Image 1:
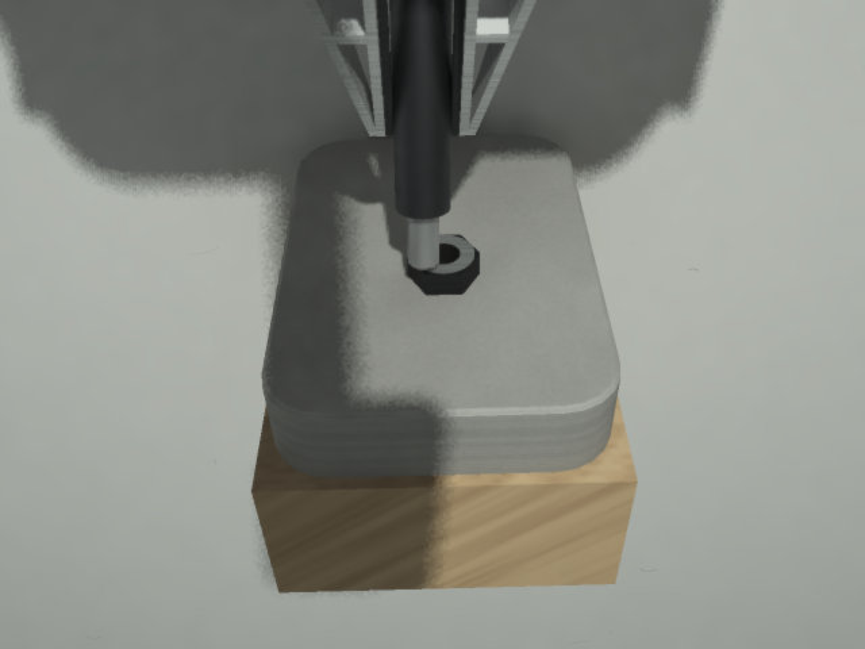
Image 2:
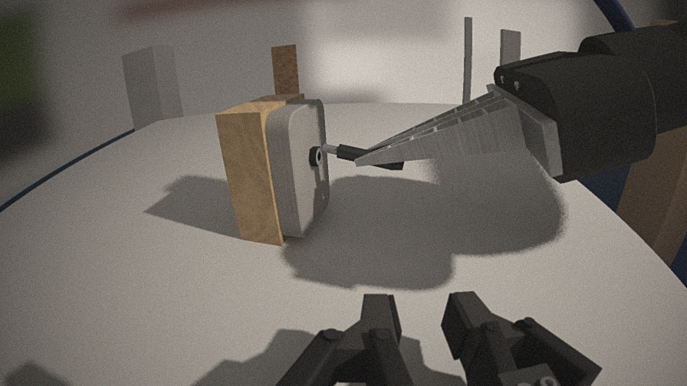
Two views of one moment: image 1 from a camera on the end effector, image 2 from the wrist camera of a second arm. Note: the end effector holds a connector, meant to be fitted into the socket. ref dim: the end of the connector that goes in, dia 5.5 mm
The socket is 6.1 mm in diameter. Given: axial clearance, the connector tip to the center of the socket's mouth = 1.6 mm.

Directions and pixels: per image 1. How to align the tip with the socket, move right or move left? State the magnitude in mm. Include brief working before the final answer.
Tip at [423, 264], socket at [443, 253]
Gap along the axis ≈ 1.6 mm
Pushed straight in, it lands at [424, 271]
Its miss has a component of 19.9 px left
Scale that way ≈ 5.63 px/mm
Offset = 19.9 / 5.63 = 3.5 mm
=> 3.5 mm right

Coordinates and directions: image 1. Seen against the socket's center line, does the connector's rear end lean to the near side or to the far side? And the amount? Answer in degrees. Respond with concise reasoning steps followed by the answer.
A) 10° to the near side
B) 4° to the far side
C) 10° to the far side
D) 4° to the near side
If it were straight, the connector would be seen about 51° from end-on
It's seen about 61° from end-on
Its rear end leans 61 - 51 = 10° to the far side, so its tip points to the near side
=> C

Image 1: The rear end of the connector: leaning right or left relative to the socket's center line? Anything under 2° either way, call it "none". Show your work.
Tip at [423, 264]
30 mm back along its center line: [421, 95]
If it were straight, that would be at [417, 109]
The difference has a component of 4.6 px right
At about 6.53 px/mm, that's 4.6 / 6.53 = 0.7 mm
Its rear end leans asin(0.7 / 30) = 1° that way, so its tip points left
=> none

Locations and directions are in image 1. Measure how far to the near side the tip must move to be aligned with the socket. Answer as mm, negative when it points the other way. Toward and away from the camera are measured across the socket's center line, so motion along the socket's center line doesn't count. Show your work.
Image 1: tip at [423, 264], socket at [443, 253]
Image 2: tip at [322, 147], socket at [319, 156]
Let g be the gap along the axis, d the offset away from image 1's camera, and s the offset to the right in image 1
s ≈ -3.5 mm
In image 1 it looks -1.8 mm out along the axis: 0.79 g + 0.61 d + 0.01 s = -1.8
In image 2 it looks -5.9 mm across the axis (down is positive): 0.93 d + 0.36 s = -5.9
Solving: g = 1.6 mm, d = -5.0 mm
=> -5.0
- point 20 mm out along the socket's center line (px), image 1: [441, 157]
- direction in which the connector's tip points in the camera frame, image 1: [0.01, 0.84, 0.55]
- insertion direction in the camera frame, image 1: [0.03, 0.73, 0.68]
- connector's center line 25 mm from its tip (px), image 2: [360, 155]
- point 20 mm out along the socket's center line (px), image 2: [349, 157]
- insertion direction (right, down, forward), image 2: [-0.97, -0.08, 0.25]
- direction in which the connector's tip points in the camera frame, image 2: [-0.95, -0.23, 0.19]
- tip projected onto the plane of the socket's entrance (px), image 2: [320, 147]

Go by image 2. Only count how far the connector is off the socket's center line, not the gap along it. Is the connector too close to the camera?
No.

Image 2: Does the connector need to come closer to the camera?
Yes.
